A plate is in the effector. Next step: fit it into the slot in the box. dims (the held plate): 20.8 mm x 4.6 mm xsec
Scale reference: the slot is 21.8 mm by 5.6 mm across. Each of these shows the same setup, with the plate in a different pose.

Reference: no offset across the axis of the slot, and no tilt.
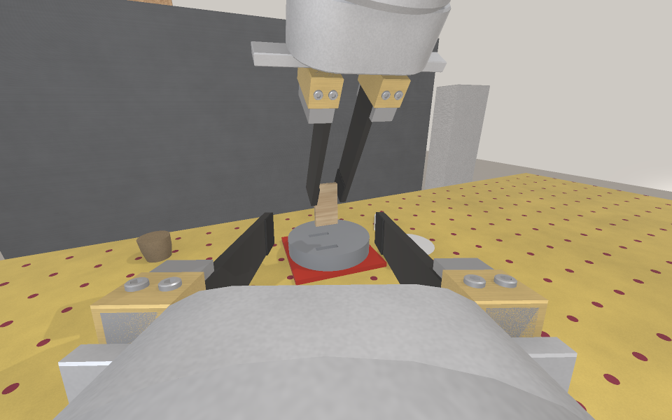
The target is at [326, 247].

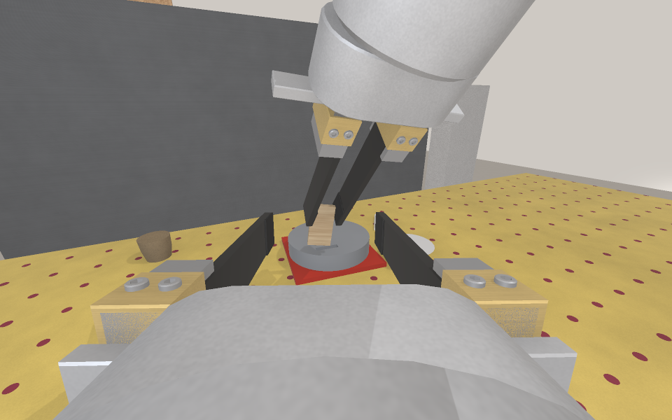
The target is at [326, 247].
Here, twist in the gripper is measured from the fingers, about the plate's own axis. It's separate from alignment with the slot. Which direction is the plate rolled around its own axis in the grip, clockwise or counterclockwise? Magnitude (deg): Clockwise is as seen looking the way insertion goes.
Clockwise, 10°
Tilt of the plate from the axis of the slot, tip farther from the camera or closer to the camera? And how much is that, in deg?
Farther, 1°
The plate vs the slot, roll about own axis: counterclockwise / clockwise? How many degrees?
Clockwise, 10°

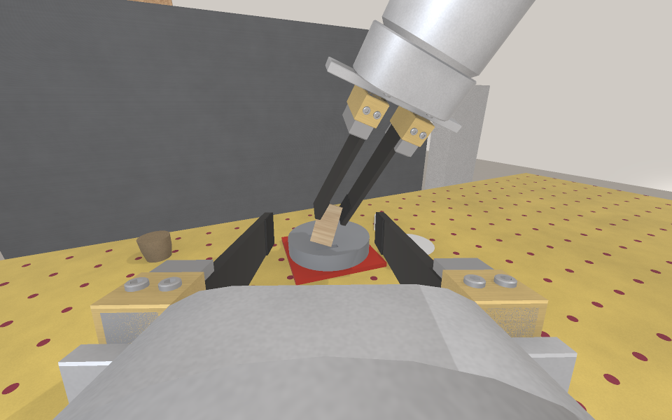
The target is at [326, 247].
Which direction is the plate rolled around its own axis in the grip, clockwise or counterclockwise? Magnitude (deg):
Clockwise, 22°
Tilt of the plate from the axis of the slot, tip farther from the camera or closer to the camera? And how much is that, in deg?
Closer, 16°
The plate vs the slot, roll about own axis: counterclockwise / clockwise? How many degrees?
Clockwise, 22°

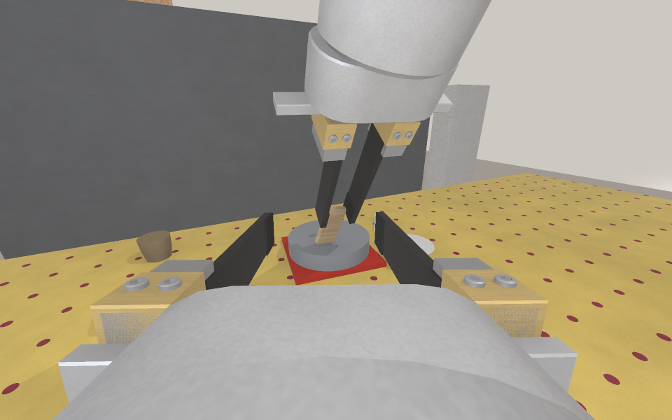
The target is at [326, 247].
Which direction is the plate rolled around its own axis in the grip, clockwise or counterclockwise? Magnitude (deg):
Counterclockwise, 16°
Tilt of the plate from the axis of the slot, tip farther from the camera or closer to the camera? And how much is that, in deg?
Farther, 4°
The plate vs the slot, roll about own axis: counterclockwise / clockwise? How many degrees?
Counterclockwise, 18°

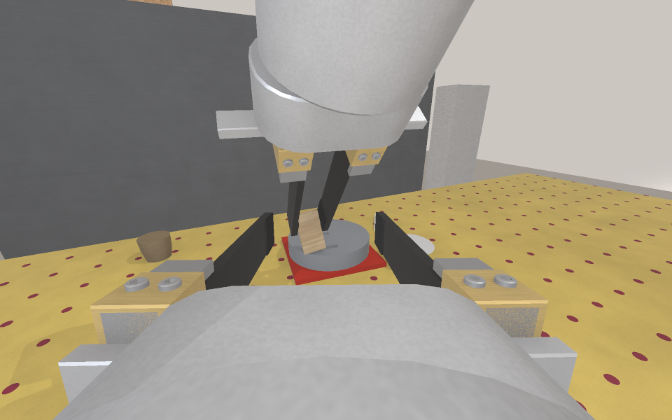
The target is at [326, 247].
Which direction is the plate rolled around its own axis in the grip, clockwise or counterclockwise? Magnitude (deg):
Clockwise, 2°
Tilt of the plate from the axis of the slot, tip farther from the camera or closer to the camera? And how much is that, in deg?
0°
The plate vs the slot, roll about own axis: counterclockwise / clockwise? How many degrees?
Clockwise, 1°

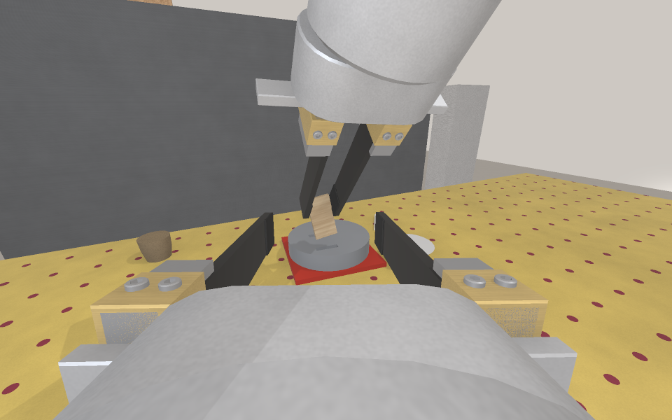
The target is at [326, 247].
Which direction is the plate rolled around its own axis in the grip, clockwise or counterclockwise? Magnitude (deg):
Clockwise, 1°
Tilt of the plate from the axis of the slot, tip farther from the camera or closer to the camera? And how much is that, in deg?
Closer, 3°
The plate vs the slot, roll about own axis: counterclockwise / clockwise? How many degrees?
0°

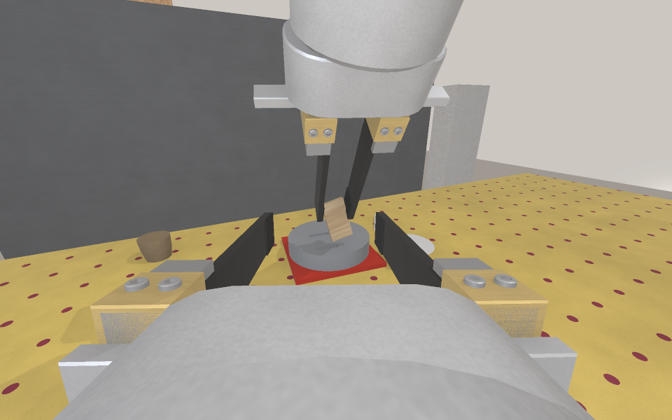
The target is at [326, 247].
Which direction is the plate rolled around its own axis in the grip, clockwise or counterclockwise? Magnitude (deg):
Counterclockwise, 7°
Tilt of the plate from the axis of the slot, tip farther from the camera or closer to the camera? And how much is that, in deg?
Farther, 3°
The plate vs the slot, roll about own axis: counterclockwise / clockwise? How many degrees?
Clockwise, 1°
